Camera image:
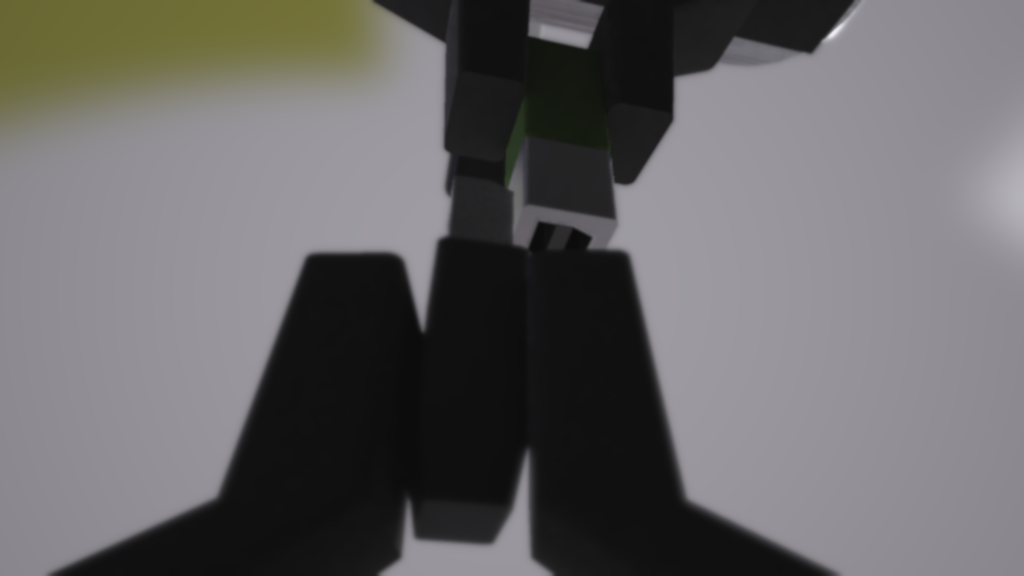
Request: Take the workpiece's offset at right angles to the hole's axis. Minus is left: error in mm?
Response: -10.0 mm
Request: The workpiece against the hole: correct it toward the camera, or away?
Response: away
